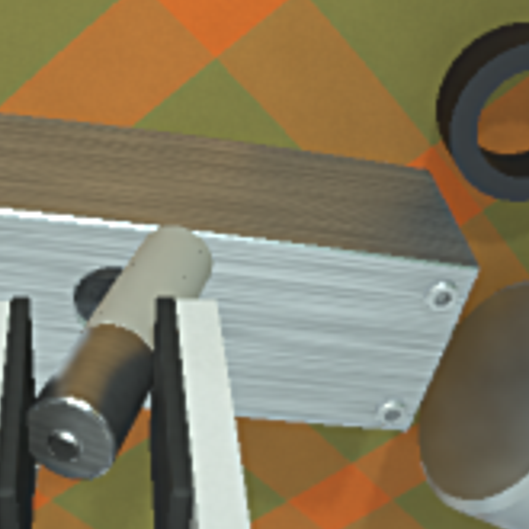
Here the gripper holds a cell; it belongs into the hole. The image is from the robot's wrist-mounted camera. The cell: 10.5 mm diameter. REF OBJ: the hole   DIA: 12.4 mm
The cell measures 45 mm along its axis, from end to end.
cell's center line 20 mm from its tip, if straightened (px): (187, 352)
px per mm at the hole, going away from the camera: 5.0
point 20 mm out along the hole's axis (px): (115, 388)
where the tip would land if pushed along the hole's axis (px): (171, 216)
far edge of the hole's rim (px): (116, 332)
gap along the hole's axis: 10.8 mm
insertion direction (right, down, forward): [0.01, -0.63, 0.77]
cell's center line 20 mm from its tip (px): (135, 328)
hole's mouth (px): (113, 301)
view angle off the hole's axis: 38°
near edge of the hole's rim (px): (110, 270)
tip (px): (176, 258)
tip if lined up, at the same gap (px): (114, 346)
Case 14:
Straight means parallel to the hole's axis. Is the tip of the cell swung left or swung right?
It's swung right.
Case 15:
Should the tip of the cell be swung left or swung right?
It should be swung left.
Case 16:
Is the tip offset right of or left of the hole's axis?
right
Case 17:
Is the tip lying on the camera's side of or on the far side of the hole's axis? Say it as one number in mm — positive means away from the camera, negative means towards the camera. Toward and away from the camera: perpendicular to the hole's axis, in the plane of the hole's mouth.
-15.2
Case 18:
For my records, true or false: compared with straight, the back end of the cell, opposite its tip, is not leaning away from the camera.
True
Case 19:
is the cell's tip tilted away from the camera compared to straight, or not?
yes
